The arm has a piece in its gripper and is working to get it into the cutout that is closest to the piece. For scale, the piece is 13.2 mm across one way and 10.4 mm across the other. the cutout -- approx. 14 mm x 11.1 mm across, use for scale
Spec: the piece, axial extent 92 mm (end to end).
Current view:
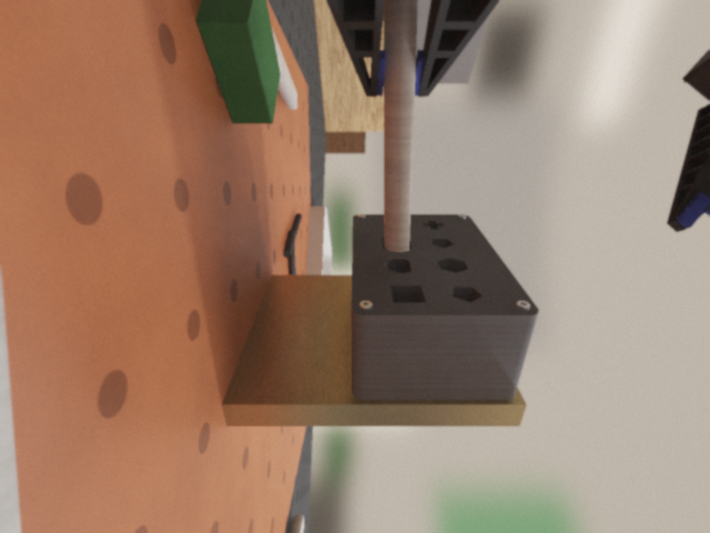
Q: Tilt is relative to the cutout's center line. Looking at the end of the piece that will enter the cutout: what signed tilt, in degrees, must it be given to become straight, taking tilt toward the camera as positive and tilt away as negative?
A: 2°

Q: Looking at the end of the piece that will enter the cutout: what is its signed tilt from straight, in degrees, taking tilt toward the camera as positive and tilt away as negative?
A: -2°

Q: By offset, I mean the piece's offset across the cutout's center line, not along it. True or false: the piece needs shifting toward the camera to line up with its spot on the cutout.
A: False

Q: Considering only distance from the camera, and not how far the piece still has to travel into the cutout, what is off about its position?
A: It is too close to the camera

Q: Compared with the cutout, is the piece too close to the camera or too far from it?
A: Too close

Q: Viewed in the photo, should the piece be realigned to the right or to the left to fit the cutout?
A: Right

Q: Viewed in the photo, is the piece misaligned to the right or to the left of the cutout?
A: Left

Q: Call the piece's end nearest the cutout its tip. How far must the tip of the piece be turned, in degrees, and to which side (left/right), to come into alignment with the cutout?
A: 2 degrees, left

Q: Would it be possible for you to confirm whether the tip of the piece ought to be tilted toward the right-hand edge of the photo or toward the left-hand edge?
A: It ought to be tilted toward the left-hand edge.
